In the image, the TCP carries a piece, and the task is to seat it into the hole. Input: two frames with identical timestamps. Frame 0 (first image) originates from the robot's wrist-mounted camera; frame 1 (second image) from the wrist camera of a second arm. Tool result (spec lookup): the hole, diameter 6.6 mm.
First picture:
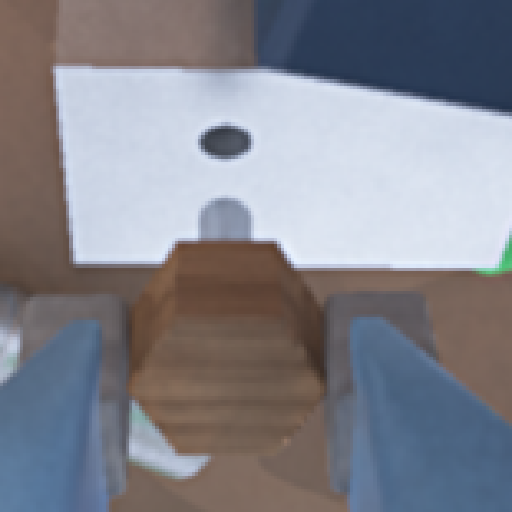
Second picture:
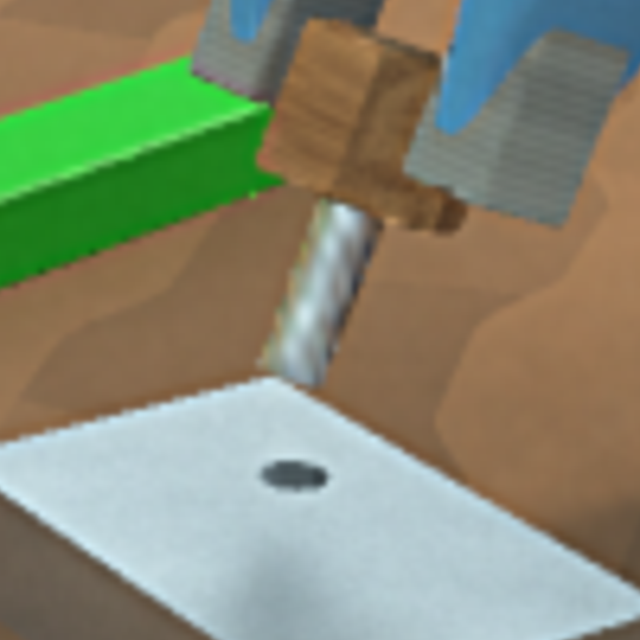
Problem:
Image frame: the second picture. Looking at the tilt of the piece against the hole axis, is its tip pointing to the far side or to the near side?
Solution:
near side
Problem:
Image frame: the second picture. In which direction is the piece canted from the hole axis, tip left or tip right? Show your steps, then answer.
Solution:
Tip at [290, 375]
30 mm back along its center line: [406, 67]
If it were straight, that would be at [313, 65]
The difference has a component of 94.0 px right
At about 11.2 px/mm, that's 94.0 / 11.2 = 8.4 mm
Its rear end leans asin(8.4 / 30) = 16° that way, so its tip points left
Answer: left
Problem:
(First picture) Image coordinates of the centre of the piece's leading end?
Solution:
[225, 220]
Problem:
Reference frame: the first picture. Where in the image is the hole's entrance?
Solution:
[225, 142]
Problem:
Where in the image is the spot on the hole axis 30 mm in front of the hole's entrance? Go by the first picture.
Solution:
[227, 358]
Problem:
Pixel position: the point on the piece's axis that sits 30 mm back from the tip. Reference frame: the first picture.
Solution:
[227, 382]
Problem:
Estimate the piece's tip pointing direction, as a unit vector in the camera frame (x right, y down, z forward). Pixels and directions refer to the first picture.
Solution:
[0.01, -0.63, 0.78]
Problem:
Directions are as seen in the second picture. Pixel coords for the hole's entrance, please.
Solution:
[294, 475]
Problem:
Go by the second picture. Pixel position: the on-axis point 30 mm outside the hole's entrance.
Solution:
[316, 175]
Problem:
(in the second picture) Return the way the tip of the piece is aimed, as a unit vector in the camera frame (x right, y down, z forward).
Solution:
[-0.33, 0.91, 0.26]
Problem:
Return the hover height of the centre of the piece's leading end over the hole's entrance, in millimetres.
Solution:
10.6 mm
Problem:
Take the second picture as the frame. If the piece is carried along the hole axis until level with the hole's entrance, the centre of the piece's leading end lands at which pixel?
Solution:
[283, 478]
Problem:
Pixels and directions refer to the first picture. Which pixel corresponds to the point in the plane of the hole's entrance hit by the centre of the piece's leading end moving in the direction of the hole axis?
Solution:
[224, 149]
